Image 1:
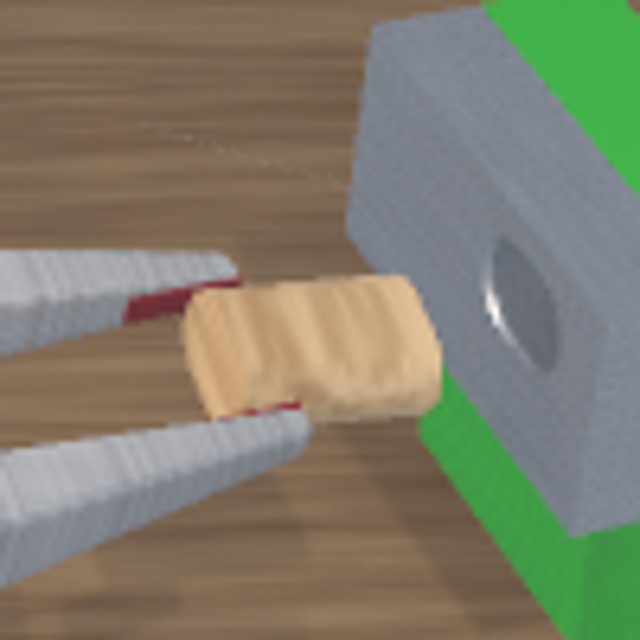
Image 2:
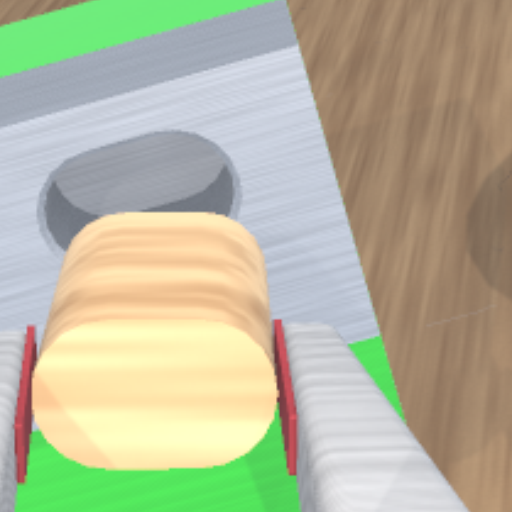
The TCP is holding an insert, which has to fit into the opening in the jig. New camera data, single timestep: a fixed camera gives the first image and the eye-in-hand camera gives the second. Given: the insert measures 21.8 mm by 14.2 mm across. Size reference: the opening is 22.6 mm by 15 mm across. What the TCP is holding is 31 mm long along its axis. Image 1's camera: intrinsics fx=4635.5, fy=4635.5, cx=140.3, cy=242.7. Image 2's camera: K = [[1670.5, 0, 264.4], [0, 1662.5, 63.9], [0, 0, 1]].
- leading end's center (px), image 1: (409, 343)
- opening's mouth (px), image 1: (521, 306)
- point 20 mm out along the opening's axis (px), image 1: (398, 331)
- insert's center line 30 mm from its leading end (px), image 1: (222, 360)
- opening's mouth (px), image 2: (139, 204)
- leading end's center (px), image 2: (164, 275)
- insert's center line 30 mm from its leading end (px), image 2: (154, 389)
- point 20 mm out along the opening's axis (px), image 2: (139, 281)
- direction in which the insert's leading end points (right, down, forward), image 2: [-0.03, -0.21, 0.98]
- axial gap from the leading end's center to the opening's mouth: 19.5 mm
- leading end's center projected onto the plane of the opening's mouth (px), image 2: (162, 201)
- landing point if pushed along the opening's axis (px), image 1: (529, 318)

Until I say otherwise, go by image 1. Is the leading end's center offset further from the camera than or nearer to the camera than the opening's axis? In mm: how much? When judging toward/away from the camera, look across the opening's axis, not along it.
nearer, 1.8 mm

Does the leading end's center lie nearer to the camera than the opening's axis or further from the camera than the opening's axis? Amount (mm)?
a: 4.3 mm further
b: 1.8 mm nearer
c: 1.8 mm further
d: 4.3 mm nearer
b

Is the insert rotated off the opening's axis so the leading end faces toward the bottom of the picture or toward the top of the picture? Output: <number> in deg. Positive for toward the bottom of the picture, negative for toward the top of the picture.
6

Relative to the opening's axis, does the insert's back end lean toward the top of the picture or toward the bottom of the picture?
up

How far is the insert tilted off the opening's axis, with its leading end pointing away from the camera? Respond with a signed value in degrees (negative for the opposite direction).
5

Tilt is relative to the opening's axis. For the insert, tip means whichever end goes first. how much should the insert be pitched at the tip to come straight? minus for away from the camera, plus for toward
+5°

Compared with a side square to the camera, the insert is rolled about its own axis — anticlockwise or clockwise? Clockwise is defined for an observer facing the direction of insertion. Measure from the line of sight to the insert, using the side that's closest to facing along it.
anticlockwise

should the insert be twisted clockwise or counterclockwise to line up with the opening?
counterclockwise

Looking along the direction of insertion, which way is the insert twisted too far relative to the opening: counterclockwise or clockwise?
clockwise

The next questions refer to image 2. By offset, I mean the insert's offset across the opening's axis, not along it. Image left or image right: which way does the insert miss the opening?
Image right

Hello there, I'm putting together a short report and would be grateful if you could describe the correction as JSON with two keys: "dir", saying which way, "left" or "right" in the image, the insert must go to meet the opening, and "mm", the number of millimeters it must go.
{"dir": "left", "mm": 2.7}
